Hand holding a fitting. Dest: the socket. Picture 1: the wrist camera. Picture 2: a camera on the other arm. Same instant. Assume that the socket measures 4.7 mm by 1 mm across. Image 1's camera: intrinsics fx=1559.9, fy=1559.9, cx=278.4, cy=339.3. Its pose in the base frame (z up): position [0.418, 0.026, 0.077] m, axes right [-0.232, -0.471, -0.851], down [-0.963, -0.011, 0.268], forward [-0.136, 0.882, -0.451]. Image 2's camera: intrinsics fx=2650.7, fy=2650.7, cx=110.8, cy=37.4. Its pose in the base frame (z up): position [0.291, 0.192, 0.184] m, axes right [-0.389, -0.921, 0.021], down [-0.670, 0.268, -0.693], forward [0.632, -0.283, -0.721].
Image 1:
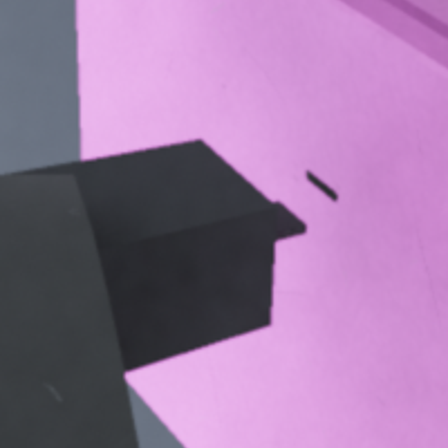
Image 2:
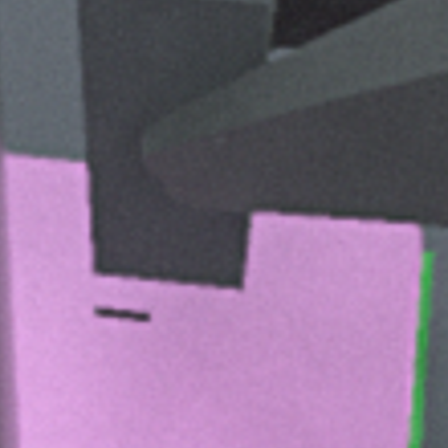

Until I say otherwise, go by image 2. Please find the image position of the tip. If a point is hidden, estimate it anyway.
(174, 273)
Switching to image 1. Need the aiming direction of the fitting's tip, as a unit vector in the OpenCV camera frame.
[0.86, -0.25, 0.44]
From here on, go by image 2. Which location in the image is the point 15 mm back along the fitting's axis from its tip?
(177, 147)
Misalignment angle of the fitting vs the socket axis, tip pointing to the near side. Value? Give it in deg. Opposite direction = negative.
0
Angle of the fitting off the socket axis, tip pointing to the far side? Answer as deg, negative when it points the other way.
0
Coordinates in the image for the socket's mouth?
(122, 314)
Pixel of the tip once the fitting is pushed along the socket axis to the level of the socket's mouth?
(172, 314)
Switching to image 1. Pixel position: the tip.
(293, 216)
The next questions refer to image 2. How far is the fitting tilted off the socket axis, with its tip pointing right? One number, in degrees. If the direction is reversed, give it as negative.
1
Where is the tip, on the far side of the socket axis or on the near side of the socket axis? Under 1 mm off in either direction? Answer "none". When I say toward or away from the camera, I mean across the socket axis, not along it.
none
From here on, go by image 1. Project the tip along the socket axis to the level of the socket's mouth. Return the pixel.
(349, 201)
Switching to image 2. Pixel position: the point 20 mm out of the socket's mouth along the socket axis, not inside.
(128, 151)
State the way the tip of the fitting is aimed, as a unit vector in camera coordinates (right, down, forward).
[0.00, 0.70, 0.71]
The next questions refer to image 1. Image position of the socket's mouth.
(321, 186)
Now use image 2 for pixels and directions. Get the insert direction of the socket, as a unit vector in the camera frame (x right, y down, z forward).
[-0.02, 0.69, 0.72]
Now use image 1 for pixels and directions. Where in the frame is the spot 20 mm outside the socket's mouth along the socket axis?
(98, 245)
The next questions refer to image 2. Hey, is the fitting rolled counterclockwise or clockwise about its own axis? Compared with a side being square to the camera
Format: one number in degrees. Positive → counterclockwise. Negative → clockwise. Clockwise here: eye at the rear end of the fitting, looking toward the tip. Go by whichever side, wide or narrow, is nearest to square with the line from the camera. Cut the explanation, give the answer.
-6
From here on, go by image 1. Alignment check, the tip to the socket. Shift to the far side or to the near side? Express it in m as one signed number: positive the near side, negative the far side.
-0.004
